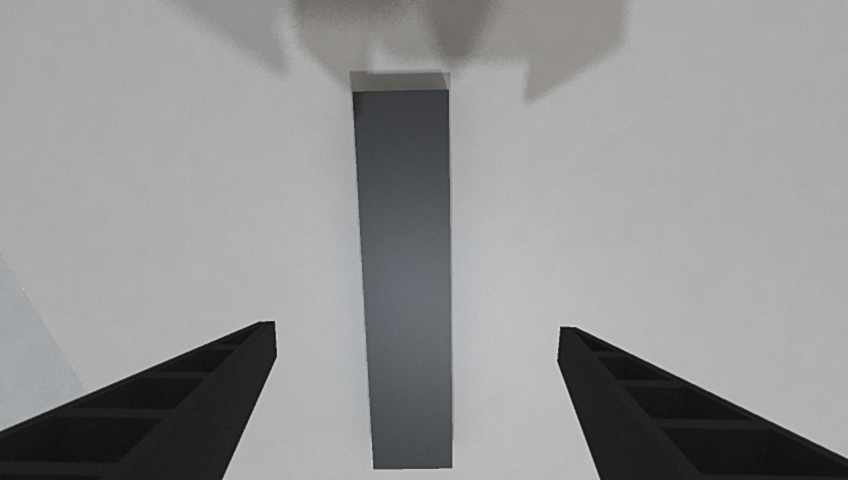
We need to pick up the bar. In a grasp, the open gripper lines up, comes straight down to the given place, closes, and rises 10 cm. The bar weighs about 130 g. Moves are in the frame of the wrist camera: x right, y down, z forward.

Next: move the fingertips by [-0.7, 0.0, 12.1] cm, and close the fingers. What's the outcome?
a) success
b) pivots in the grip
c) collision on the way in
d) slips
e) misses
e

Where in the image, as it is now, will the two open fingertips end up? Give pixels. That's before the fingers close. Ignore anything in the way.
[332, 290] and [478, 293]
